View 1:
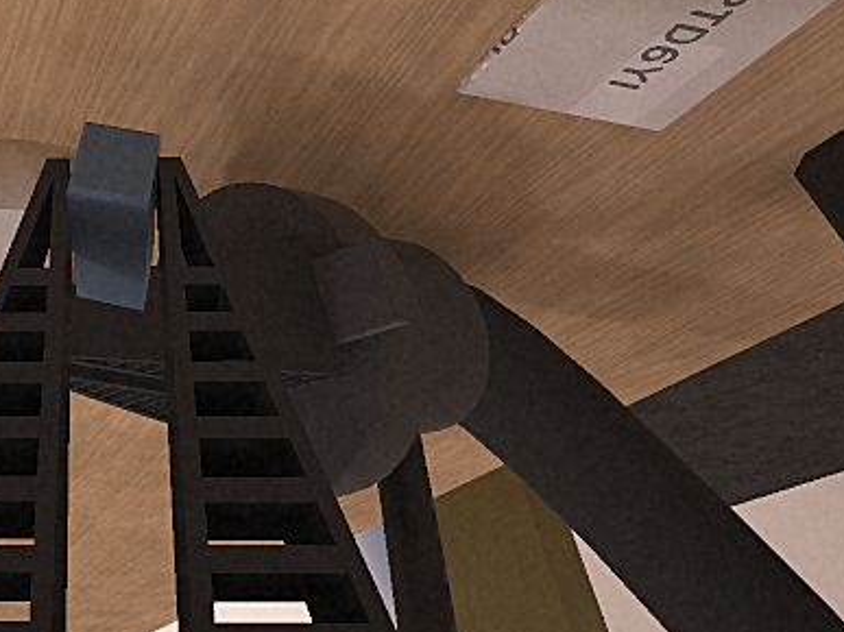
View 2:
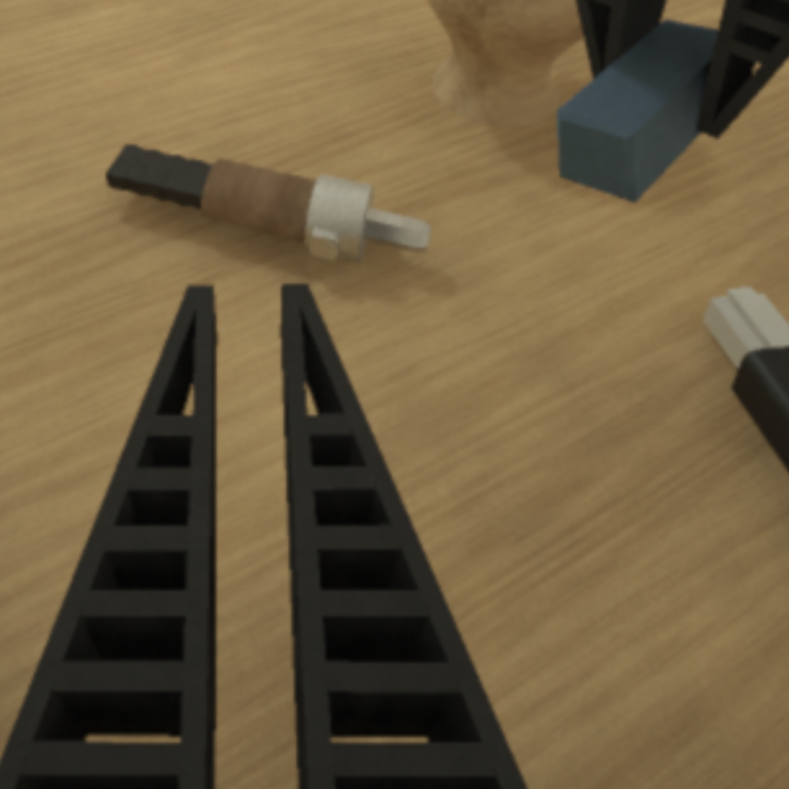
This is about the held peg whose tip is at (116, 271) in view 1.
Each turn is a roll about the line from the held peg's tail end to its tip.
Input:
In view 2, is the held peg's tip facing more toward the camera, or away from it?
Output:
Toward
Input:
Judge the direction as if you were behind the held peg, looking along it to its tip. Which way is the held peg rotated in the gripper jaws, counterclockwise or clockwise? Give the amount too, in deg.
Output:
Clockwise, 12°
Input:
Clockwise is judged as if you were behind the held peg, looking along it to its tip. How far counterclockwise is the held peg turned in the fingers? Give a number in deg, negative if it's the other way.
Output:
-12
